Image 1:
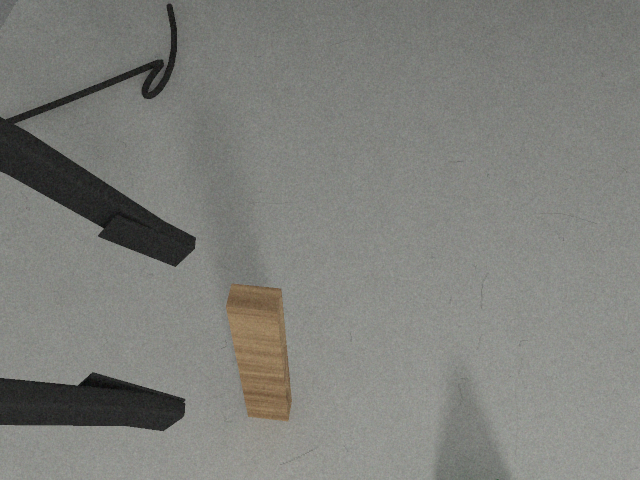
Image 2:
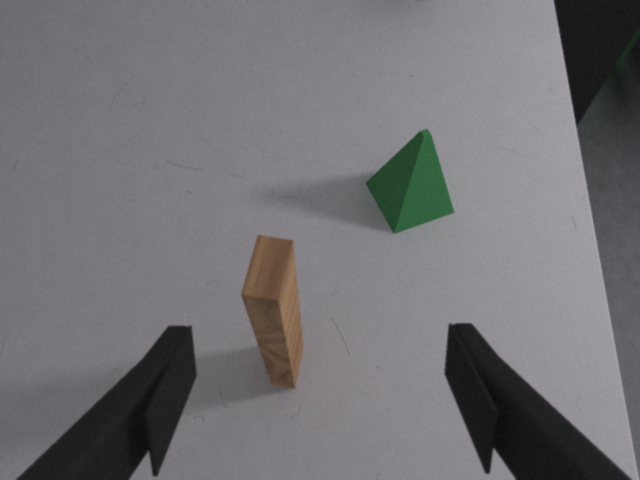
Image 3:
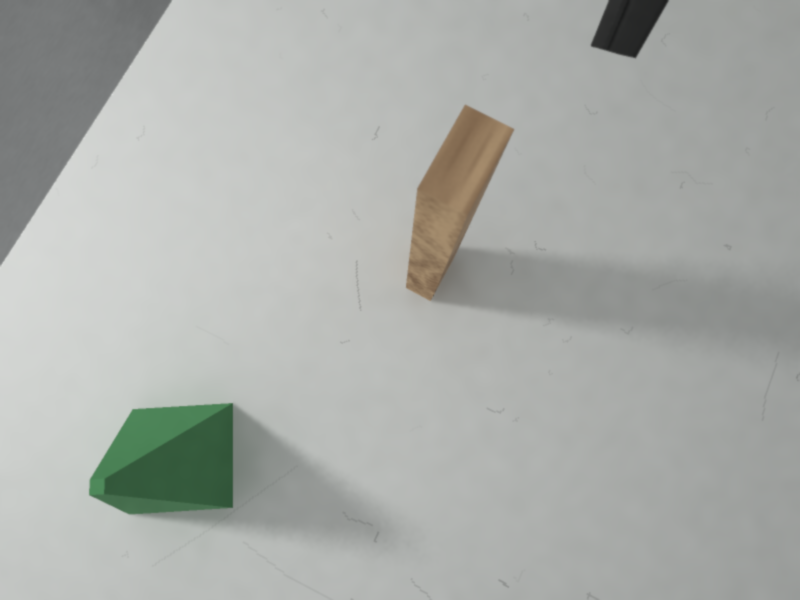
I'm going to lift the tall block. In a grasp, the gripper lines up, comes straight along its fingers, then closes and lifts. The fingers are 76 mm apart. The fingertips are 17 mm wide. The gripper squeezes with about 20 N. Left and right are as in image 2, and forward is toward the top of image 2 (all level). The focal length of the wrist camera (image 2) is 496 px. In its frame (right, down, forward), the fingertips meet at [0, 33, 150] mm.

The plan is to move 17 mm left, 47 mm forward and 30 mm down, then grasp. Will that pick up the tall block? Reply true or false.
true

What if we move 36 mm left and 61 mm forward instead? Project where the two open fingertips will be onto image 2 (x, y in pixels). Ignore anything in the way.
[117, 187] and [325, 185]

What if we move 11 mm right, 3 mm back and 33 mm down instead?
[245, 387] and [458, 385]

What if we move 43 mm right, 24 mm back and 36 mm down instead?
[335, 454] and [560, 452]

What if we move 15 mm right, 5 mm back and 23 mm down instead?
[252, 387] and [478, 385]

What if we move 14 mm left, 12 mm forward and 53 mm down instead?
[192, 363] and [379, 361]

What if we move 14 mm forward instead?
[200, 307] and [440, 305]
